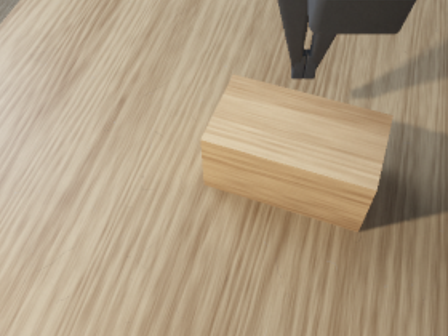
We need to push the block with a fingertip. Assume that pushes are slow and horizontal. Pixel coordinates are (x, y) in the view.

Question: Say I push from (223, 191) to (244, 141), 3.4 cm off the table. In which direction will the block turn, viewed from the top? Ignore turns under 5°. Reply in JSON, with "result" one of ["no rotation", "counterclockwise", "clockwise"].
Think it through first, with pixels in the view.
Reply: In the view, it goes mostly up.
The center of mass is at (294, 151). Projected to the push's height, it's at (296, 140).
The push's line passes left of the center of mass.
Pushing up, left of the center of mass, turns it clockwise.
Answer: {"result": "clockwise"}
